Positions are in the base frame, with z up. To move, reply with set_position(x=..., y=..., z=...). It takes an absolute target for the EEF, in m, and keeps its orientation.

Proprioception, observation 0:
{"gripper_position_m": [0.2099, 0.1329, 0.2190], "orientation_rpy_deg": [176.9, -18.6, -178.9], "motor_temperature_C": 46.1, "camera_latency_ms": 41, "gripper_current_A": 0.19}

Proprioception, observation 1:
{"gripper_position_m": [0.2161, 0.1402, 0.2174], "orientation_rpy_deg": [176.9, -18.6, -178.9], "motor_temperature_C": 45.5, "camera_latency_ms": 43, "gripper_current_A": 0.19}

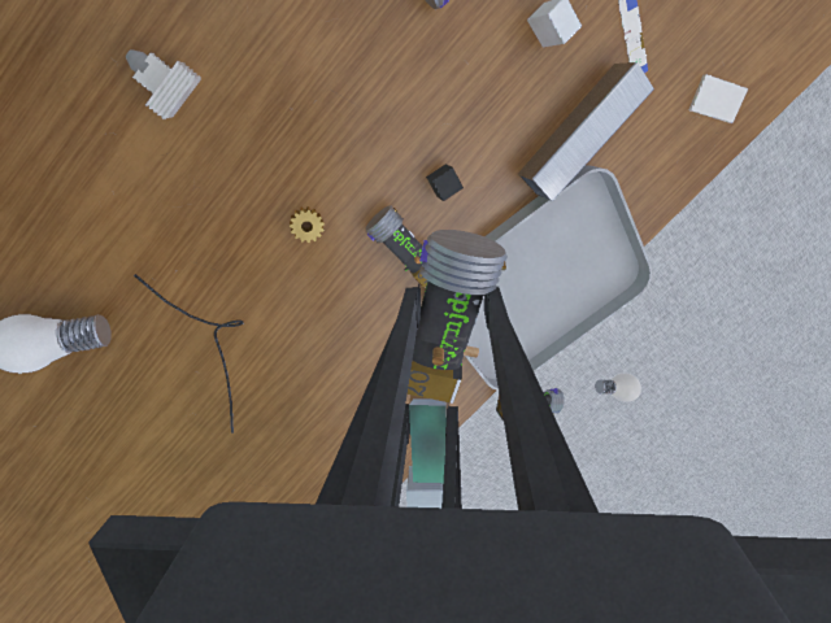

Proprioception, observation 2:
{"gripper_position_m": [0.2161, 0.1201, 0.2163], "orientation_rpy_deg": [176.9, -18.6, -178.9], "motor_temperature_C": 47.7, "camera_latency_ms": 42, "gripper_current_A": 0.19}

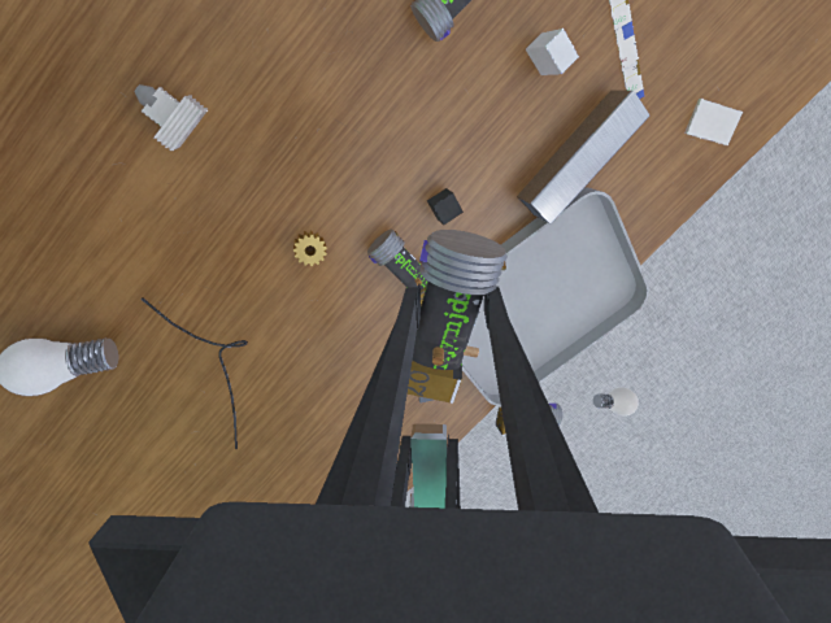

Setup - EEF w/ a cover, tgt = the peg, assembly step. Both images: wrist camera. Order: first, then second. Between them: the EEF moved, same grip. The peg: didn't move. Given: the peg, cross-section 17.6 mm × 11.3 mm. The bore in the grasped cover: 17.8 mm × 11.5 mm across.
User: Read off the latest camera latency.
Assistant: 42 ms

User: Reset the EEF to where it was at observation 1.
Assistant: set_position(x=0.2161, y=0.1402, z=0.2174)
